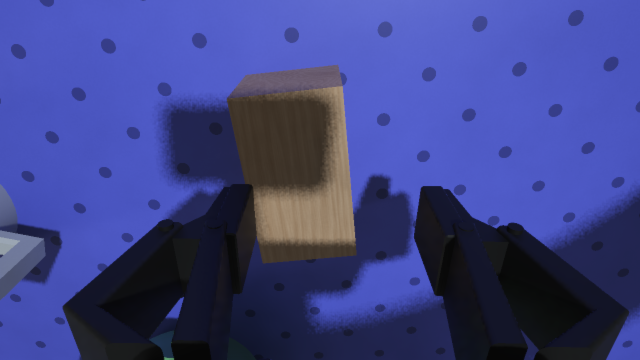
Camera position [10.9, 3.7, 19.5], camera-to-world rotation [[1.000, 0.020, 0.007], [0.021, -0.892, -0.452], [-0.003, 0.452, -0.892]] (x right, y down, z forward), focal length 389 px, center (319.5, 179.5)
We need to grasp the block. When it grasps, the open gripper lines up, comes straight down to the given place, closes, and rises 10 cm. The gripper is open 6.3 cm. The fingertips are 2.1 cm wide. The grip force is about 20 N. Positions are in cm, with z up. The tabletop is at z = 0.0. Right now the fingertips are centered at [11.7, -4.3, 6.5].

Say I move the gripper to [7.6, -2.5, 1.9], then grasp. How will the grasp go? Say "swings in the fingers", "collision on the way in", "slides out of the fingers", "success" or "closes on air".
collision on the way in

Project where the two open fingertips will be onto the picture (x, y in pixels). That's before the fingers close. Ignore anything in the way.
[181, 125] and [314, 127]

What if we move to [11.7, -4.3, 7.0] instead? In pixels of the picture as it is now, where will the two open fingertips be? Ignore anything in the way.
[253, 217] and [419, 218]

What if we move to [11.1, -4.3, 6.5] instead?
[239, 211] and [400, 212]
